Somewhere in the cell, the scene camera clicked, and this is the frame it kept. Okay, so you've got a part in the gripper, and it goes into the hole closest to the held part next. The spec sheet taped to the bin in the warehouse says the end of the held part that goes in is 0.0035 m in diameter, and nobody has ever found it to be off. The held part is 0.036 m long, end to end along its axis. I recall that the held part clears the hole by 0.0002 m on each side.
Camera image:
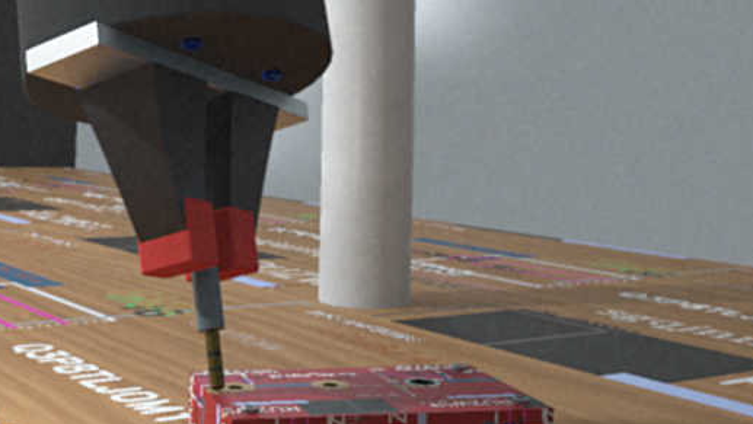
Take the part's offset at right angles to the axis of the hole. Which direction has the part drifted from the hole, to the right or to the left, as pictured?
It has drifted to the left.
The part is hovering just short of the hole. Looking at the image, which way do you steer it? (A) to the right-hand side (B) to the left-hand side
A
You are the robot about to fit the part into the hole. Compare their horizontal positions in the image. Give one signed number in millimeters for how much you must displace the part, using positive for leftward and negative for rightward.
-4.1 mm
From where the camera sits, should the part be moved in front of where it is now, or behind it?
behind
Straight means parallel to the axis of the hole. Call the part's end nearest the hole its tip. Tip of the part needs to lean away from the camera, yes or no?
Yes
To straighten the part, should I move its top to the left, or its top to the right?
Top to the right
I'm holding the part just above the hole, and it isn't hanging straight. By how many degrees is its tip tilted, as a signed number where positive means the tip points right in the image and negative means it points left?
8°
